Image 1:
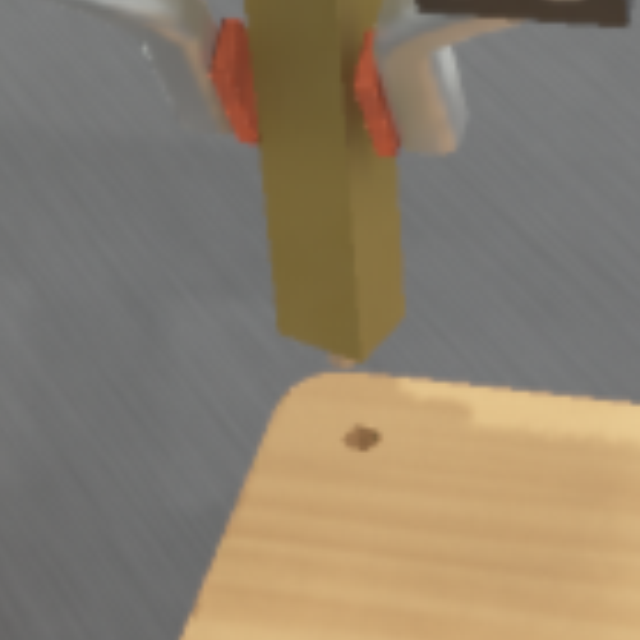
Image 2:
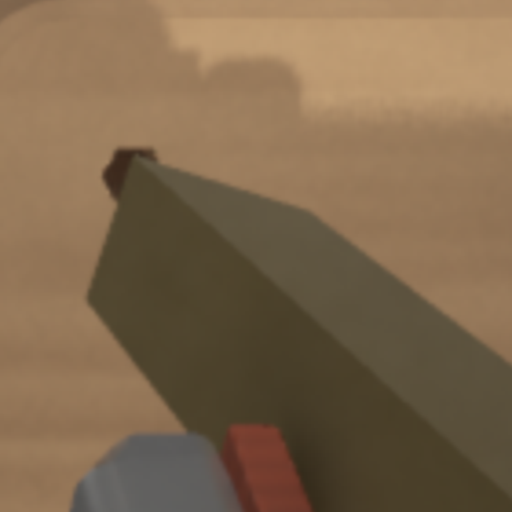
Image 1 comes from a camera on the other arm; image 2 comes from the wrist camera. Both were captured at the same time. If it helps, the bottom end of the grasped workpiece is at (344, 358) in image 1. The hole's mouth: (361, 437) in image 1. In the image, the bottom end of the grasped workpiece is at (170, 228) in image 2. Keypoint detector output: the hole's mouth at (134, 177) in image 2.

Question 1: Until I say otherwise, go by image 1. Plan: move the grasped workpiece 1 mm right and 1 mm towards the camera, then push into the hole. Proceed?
No. Roll the grasped workpiece 18° counterclockwise, as seen from its tail end. Then make that move, and guide it straight in.
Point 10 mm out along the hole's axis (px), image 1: (355, 368)
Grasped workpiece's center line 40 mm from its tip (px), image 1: (319, 36)
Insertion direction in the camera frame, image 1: [0.09, 0.70, 0.71]
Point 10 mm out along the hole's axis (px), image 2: (186, 228)
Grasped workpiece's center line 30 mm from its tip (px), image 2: (411, 465)
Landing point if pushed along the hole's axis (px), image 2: (115, 172)
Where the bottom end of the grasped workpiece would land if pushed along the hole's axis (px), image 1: (350, 434)
